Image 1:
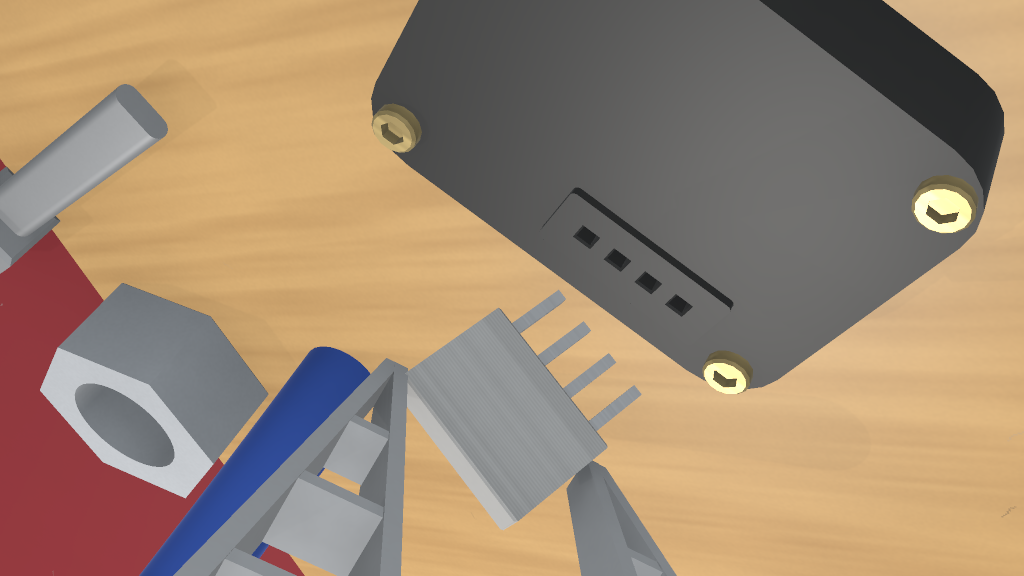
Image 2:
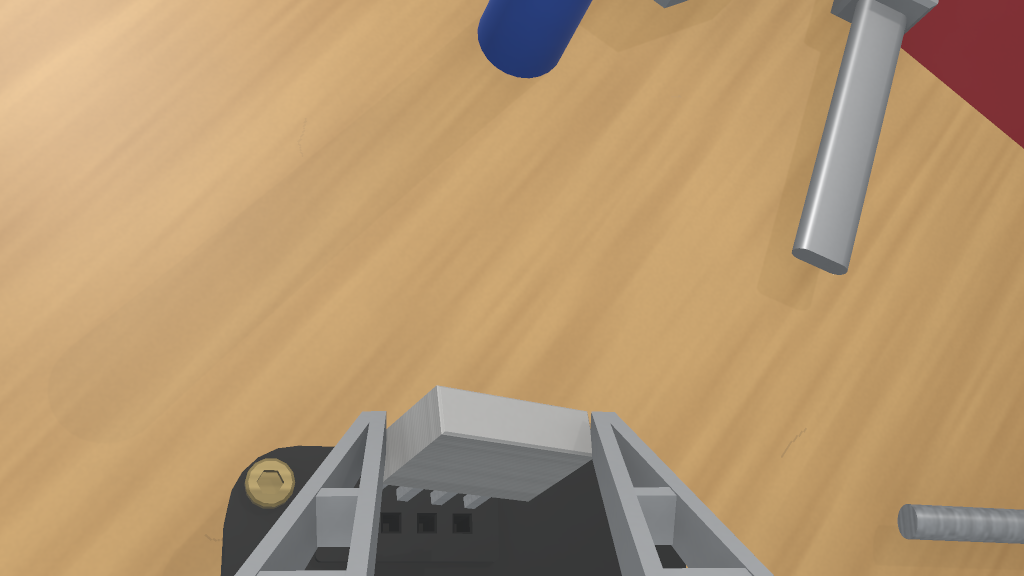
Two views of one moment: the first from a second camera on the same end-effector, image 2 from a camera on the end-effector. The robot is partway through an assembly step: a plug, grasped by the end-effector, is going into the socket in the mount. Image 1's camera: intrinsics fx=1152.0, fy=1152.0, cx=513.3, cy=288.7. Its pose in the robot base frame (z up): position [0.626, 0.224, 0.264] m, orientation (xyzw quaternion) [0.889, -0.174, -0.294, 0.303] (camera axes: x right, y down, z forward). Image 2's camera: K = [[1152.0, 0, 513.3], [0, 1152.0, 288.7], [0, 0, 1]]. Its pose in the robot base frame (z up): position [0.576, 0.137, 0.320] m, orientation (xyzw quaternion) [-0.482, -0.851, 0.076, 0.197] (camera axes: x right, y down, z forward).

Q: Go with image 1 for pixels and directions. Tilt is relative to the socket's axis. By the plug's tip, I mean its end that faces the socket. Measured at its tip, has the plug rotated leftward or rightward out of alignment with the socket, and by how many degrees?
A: Rightward, 21°

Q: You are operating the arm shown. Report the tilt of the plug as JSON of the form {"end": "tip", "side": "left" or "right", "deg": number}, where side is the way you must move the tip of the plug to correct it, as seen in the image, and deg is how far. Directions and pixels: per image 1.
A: {"end": "tip", "side": "left", "deg": 21}

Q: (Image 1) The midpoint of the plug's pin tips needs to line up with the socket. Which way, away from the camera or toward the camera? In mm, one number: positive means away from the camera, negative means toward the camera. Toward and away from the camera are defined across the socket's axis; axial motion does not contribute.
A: -1.9

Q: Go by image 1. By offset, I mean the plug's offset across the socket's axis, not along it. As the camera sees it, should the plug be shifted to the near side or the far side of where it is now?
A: the near side

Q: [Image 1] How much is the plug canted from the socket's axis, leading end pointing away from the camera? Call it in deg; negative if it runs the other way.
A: -10
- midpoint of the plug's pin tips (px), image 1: [597, 343]
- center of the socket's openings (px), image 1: [632, 271]
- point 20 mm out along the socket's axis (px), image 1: [574, 376]
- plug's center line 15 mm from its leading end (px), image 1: [510, 410]
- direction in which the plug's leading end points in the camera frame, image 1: [0.74, -0.52, 0.44]
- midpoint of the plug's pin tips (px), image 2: [419, 497]
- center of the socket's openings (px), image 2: [409, 523]
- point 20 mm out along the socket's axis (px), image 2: [438, 501]
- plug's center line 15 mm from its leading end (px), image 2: [478, 452]
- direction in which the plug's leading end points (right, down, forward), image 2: [-0.54, 0.49, 0.68]
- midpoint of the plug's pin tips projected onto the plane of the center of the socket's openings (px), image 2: [402, 510]
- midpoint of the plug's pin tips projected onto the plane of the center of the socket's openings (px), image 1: [631, 282]
